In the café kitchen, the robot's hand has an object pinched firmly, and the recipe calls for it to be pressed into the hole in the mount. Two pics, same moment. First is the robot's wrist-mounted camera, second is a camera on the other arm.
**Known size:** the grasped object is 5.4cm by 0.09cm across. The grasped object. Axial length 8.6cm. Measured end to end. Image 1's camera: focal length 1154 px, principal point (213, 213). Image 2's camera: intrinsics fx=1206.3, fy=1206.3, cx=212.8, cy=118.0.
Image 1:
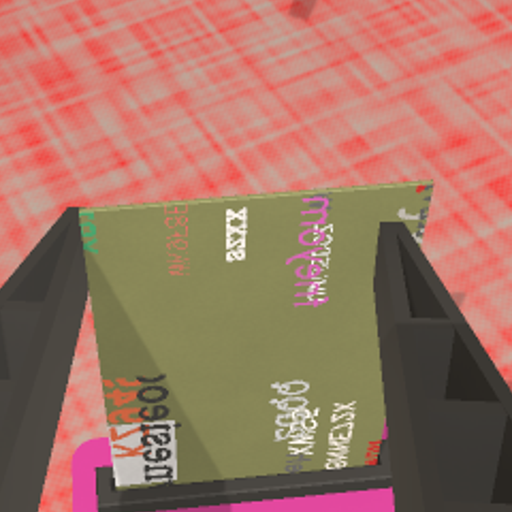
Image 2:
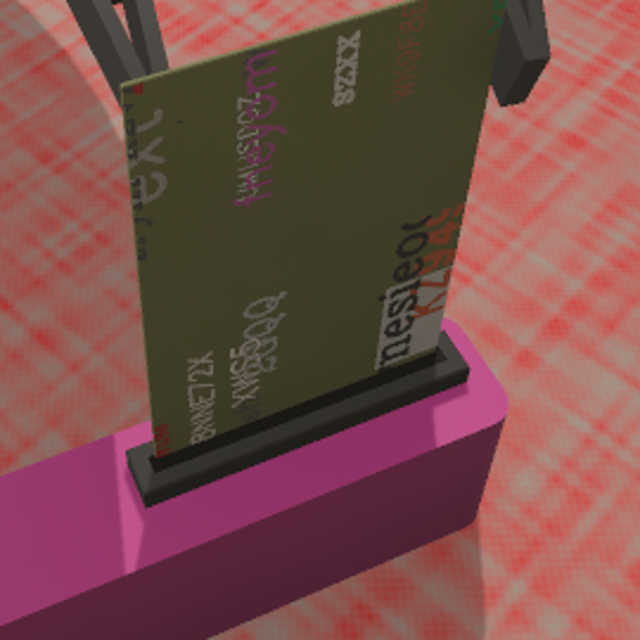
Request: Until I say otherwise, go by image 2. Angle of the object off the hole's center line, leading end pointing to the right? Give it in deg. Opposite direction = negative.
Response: 0
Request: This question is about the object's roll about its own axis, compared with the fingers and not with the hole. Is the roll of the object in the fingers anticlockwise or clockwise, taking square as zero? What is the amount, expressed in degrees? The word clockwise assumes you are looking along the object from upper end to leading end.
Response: anticlockwise, 9°
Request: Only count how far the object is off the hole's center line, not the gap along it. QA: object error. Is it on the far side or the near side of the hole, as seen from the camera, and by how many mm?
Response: Far side, 1.0 mm
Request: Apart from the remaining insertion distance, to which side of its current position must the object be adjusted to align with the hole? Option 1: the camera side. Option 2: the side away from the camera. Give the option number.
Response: 1
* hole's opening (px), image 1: (246, 471)
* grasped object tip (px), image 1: (246, 475)
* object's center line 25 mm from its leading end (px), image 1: (249, 411)
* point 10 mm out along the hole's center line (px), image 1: (247, 446)
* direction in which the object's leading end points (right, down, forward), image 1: [0.00, 0.66, 0.75]
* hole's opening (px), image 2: (302, 407)
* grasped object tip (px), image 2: (299, 401)
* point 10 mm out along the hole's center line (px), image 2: (304, 375)
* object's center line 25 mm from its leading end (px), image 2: (305, 316)
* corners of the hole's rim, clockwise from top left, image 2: (147, 457), (438, 346), (447, 360), (154, 473)
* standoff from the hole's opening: 0.2 mm
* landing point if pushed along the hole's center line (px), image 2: (299, 402)
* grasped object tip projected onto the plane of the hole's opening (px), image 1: (246, 476)
